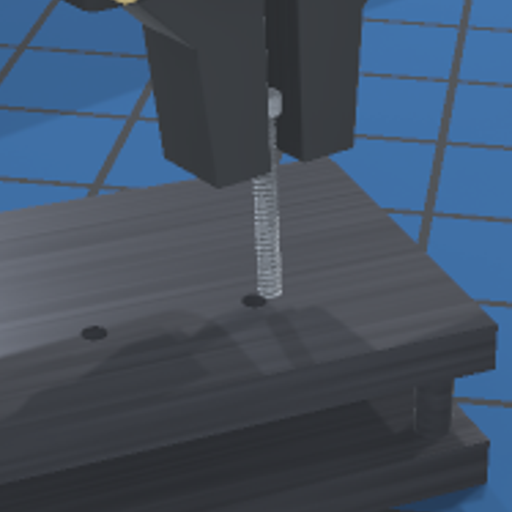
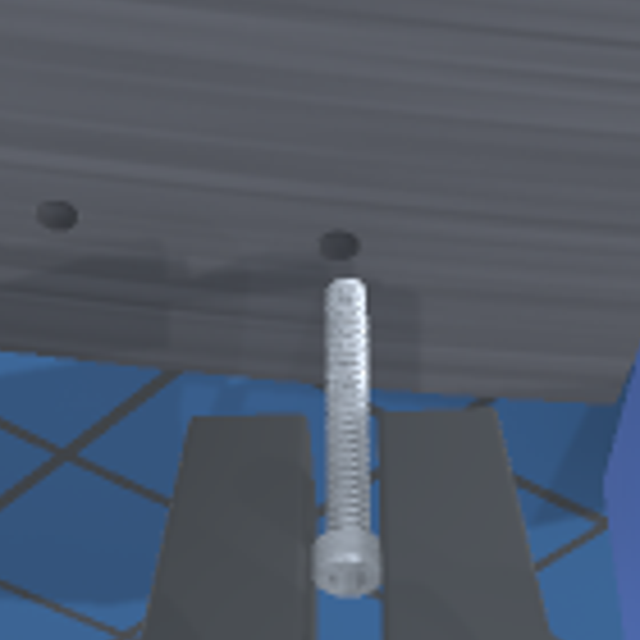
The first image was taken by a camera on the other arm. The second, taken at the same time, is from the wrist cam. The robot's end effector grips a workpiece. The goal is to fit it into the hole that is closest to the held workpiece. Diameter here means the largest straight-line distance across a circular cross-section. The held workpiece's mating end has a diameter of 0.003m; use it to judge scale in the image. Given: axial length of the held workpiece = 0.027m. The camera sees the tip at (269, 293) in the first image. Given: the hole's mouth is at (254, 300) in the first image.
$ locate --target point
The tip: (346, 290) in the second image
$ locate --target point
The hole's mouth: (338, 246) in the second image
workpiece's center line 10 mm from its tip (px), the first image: (267, 220)
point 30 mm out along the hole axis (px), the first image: (258, 83)
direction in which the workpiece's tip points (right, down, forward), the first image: [0.01, 0.94, 0.34]
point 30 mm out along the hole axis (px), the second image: (347, 586)
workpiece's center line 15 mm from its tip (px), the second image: (347, 441)
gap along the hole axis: 2 mm
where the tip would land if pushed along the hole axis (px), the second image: (346, 269)
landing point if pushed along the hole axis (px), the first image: (269, 308)
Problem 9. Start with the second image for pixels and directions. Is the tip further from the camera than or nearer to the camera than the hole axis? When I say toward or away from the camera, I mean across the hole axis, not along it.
further
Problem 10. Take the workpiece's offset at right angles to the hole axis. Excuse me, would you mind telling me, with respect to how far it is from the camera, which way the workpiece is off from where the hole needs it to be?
Too far from the camera
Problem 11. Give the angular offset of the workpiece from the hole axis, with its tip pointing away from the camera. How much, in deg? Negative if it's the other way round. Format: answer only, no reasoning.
4
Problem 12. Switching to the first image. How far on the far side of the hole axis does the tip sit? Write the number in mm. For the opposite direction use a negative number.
-2
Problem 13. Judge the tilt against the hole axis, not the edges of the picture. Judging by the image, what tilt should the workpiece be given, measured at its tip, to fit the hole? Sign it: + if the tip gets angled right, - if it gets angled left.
-3°
